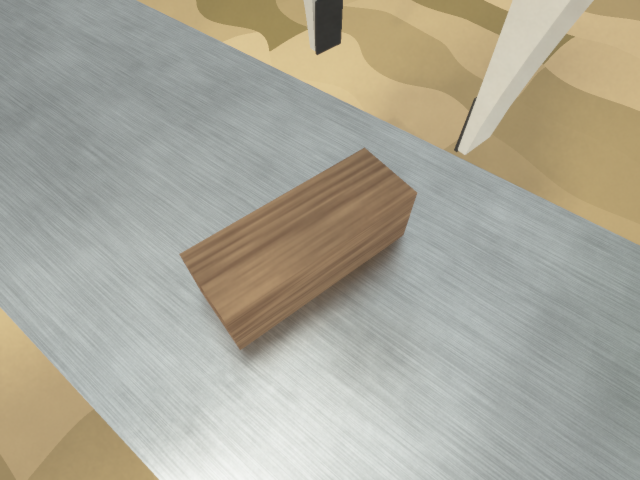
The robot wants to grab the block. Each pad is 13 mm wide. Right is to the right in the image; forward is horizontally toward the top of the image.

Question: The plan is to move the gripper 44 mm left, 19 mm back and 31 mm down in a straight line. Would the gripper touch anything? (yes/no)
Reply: no
